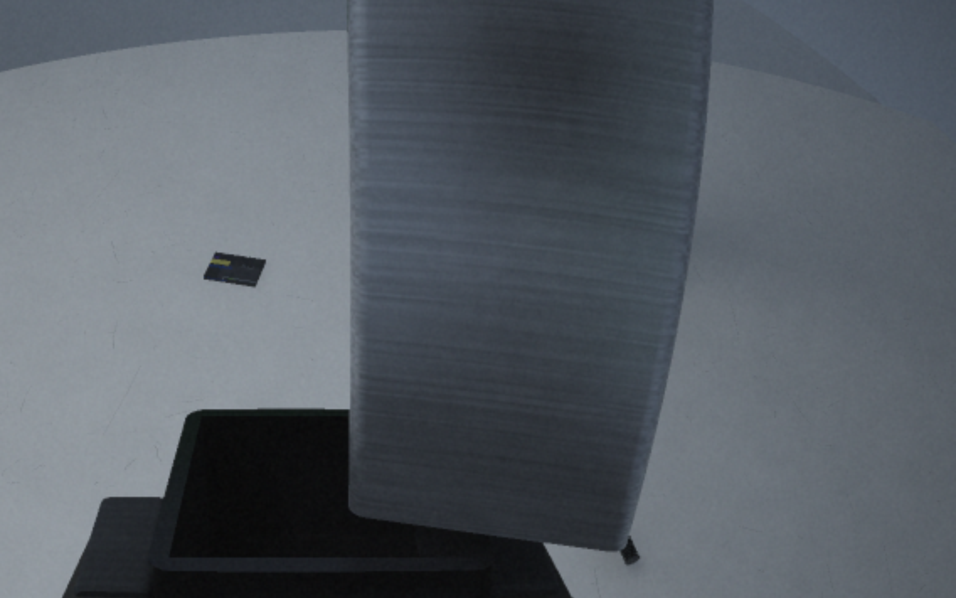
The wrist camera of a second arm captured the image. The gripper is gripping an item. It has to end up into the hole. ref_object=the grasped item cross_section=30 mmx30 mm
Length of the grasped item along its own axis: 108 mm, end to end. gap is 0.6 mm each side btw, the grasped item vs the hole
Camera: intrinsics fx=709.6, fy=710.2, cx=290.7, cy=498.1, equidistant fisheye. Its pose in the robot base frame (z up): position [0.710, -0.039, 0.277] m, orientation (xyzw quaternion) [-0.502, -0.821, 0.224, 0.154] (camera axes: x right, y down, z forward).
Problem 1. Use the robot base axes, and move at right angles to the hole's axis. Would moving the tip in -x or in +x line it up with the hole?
+x
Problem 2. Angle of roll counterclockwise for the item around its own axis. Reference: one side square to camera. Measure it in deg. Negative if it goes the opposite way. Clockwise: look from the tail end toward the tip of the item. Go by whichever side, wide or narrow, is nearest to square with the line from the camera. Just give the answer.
+1
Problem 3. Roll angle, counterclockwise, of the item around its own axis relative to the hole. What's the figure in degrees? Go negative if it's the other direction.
-17
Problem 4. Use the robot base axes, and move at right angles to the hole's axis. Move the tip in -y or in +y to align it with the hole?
-y
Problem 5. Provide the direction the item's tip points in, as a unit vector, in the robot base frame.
[0.35, 0.24, -0.90]
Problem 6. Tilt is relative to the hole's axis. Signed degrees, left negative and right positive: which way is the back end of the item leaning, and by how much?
-2°
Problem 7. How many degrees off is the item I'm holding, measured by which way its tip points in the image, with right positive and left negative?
2°
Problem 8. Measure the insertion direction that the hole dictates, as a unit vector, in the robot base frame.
[0.37, 0.21, -0.91]
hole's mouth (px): [318, 475]
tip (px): [494, 461]
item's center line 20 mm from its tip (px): [512, 300]
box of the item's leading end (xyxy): [344, 395, 628, 554]
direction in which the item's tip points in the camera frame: [0.03, 0.83, 0.55]
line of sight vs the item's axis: 60°
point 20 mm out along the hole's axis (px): [322, 313]
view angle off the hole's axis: 58°
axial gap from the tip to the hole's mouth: 2 mm
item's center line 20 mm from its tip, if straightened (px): [518, 300]
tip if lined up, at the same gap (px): [319, 459]
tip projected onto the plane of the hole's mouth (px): [491, 477]
